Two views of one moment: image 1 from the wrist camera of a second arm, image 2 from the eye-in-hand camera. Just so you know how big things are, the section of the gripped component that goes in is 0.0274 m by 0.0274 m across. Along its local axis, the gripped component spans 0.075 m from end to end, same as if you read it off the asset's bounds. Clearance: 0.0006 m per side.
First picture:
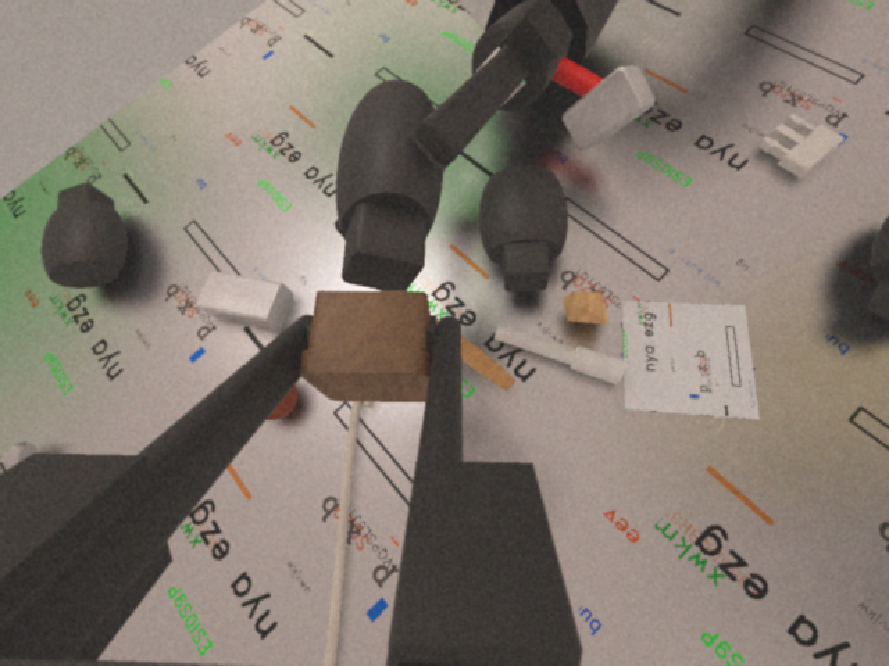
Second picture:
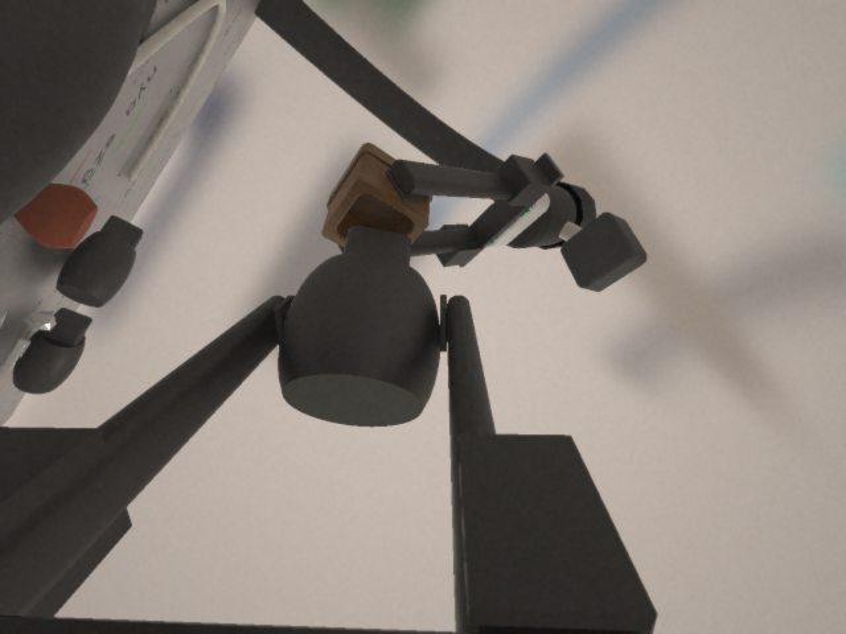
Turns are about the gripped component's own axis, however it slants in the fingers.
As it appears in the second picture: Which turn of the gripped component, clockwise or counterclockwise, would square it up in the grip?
counterclockwise
